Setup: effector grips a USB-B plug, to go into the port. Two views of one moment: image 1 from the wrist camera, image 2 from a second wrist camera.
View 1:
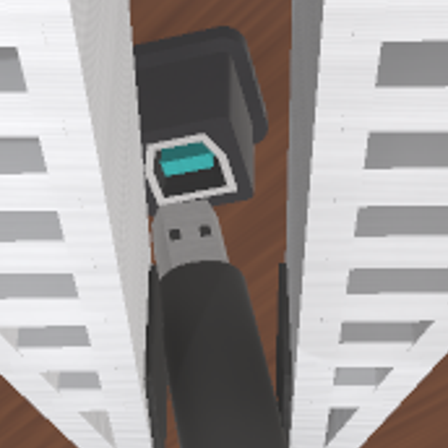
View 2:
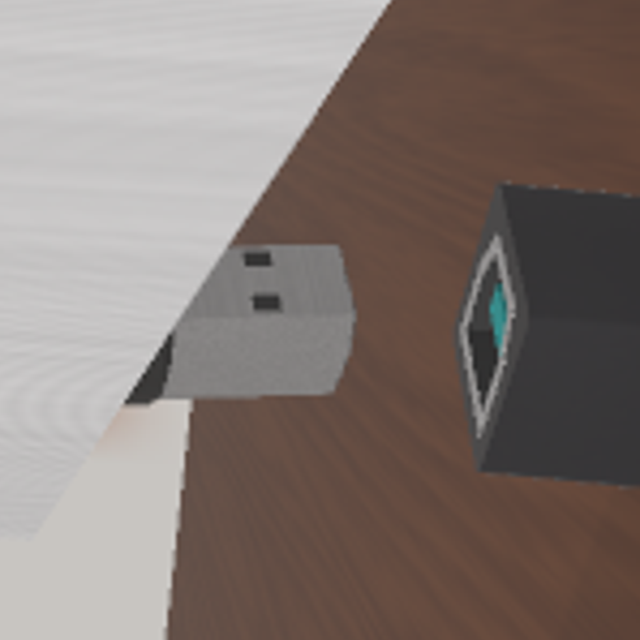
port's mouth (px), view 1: (187, 169)
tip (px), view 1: (184, 224)
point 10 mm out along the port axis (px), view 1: (184, 224)
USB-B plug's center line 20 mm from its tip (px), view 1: (210, 344)
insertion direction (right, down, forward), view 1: [0.00, -0.79, 0.61]
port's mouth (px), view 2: (487, 326)
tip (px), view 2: (336, 312)
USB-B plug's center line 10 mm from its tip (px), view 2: (186, 316)
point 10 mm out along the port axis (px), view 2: (334, 312)
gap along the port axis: 9.9 mm
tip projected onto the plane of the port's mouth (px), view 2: (487, 326)
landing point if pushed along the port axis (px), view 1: (186, 169)
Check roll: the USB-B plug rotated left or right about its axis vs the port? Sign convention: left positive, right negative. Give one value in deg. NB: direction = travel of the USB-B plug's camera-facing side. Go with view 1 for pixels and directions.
-14
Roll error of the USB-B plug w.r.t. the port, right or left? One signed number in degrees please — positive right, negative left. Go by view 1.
14
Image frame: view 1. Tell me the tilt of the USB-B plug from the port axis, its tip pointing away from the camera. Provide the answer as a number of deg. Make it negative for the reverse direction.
3
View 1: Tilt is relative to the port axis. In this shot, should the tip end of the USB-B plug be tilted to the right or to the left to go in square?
It should be tilted to the right.
